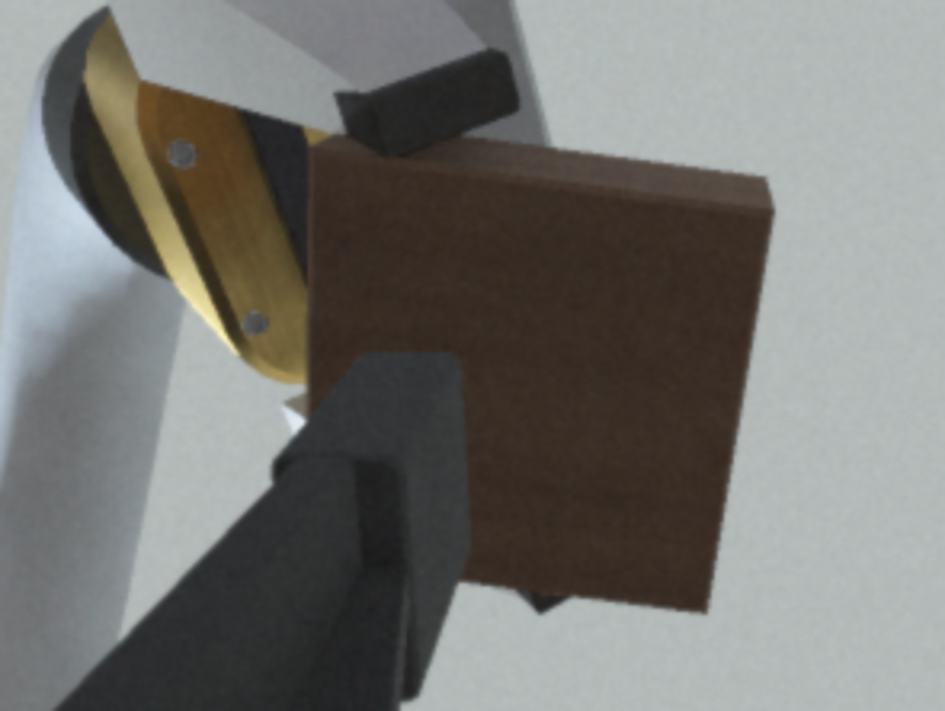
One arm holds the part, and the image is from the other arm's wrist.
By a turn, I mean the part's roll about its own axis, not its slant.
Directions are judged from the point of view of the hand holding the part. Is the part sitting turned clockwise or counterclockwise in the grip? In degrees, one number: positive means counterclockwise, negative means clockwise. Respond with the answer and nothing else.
19
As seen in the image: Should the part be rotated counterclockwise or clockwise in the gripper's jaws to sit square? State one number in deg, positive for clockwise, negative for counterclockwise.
-19
